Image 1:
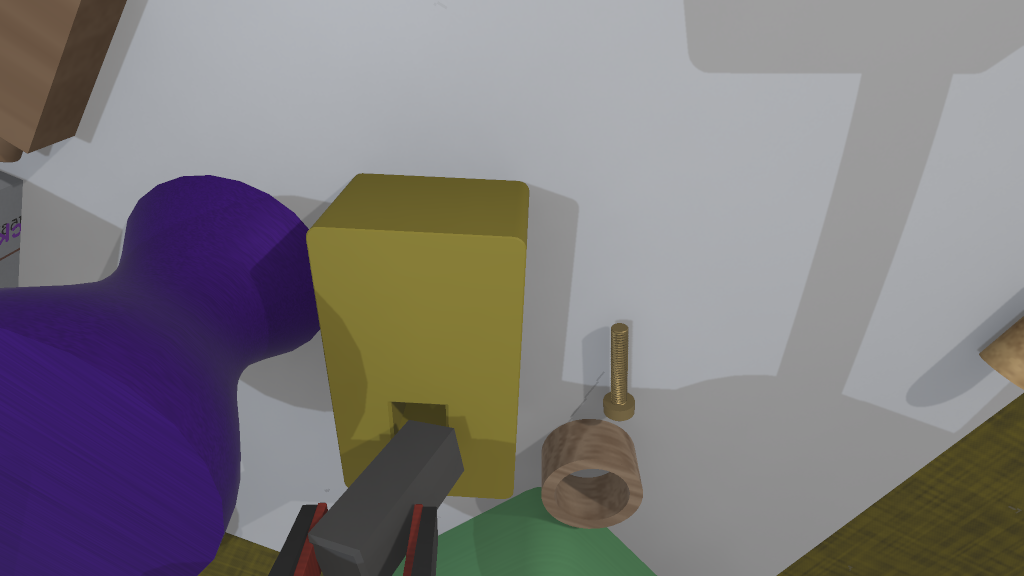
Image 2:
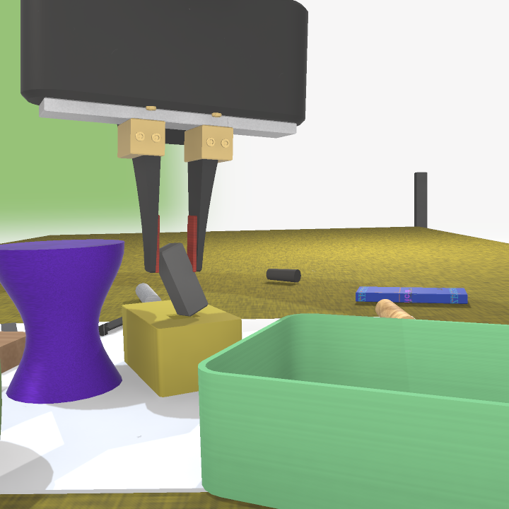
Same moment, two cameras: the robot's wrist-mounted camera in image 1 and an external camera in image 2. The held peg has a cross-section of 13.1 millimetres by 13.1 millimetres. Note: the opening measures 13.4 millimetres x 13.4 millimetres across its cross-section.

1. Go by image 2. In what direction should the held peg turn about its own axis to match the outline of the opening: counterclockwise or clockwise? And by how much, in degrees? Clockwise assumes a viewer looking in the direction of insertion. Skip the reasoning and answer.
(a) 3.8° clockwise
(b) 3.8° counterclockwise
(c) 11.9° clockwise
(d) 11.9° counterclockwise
c
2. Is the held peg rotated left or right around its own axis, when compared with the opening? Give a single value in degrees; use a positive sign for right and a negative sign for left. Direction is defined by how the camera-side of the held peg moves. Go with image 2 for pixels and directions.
11.9
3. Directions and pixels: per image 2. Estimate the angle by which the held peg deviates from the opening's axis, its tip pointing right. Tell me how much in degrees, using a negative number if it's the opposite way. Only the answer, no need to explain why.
20.6
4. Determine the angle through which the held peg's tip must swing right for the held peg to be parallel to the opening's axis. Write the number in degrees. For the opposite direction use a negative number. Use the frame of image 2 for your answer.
-20.6
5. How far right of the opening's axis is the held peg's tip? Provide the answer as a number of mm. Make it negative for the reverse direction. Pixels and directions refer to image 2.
6
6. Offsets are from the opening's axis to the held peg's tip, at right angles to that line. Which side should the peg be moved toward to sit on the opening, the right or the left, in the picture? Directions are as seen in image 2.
left
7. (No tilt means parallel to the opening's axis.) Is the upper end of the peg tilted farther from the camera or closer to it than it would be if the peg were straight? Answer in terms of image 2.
closer
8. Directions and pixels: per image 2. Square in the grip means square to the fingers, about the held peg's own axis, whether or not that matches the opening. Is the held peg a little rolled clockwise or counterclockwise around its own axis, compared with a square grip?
counterclockwise
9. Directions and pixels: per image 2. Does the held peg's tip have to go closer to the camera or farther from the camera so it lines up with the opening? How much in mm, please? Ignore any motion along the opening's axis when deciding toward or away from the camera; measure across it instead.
farther, 1 mm
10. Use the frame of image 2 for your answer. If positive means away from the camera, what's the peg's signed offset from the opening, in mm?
-1 mm
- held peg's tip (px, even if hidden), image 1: (438, 442)
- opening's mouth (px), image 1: (419, 425)
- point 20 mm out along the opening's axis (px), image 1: (402, 490)
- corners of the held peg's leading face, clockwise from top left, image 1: (414, 421), (453, 428), (462, 464), (424, 455)
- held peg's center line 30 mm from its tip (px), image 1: (363, 538)
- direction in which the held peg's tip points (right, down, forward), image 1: [0.41, -0.44, 0.80]
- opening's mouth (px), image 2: (182, 315)
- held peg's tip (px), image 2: (193, 310)
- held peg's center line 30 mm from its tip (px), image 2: (171, 260)
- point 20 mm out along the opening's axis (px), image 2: (181, 278)
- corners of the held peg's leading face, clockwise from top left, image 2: (180, 315), (196, 305), (206, 306), (190, 316)
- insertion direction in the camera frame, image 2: [0.02, 1.00, 0.09]
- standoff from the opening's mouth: 3 mm
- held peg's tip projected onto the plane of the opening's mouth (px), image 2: (193, 315)
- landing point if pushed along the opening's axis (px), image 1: (440, 434)
